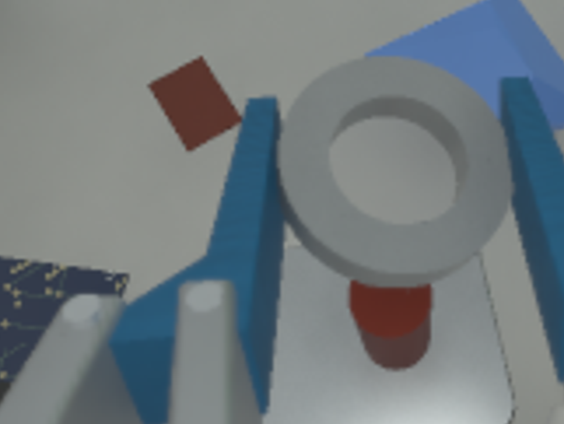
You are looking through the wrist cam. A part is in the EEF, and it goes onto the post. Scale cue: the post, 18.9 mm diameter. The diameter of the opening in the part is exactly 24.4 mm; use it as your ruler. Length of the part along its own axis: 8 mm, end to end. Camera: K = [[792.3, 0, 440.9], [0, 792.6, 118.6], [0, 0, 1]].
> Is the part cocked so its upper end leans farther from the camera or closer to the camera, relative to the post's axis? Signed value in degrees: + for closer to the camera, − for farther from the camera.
-1

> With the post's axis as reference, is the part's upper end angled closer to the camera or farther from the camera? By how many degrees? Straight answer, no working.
Farther, 1°

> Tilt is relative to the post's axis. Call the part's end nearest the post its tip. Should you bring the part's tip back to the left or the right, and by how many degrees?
The right, 14°

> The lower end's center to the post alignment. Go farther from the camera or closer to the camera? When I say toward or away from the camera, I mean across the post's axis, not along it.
Closer
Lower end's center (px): (391, 176)
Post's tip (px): (390, 295)
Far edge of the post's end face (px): (385, 254)
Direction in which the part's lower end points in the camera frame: [-0.25, 0.47, 0.85]
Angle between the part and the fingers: 64°

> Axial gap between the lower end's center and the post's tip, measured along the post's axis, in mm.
Hard to tell from nearly end-on: probably 40 to 59 mm. A look from the side would settle it.
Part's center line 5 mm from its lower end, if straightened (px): (390, 166)
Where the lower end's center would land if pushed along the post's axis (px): (398, 246)
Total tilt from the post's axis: 14°
